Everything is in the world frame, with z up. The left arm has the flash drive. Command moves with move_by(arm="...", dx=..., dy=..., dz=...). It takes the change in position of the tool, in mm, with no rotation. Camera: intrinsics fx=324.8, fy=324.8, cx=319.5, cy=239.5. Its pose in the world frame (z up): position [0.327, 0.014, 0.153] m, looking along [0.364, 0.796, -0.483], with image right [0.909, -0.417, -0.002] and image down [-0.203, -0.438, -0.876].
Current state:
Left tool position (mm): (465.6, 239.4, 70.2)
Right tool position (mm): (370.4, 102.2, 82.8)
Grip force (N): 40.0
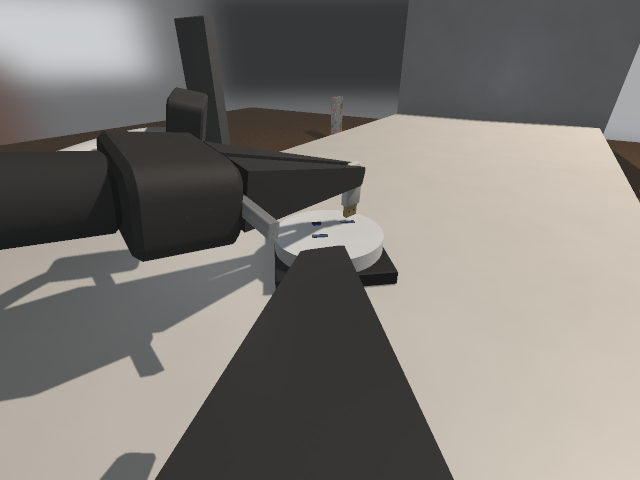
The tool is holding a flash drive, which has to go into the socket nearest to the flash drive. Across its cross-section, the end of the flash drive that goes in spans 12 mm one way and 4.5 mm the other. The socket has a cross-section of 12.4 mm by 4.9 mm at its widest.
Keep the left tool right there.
move_by(arm="left", dx=0.0, dy=0.0, dz=0.0)
